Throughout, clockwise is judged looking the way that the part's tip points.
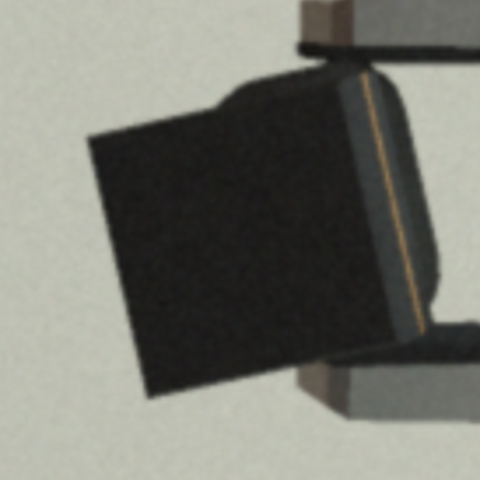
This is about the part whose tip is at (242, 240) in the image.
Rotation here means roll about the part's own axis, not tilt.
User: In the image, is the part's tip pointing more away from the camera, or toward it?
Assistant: toward

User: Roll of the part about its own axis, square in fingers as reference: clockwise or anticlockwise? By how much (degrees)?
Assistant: clockwise, 14°

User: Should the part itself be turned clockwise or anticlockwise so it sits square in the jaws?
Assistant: anticlockwise
